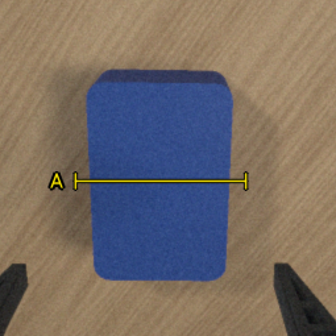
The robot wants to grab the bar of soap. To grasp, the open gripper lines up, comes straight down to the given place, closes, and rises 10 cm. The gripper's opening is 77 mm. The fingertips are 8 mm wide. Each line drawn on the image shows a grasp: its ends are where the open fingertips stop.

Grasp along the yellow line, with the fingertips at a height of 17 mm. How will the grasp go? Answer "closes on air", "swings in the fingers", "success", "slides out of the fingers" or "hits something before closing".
success
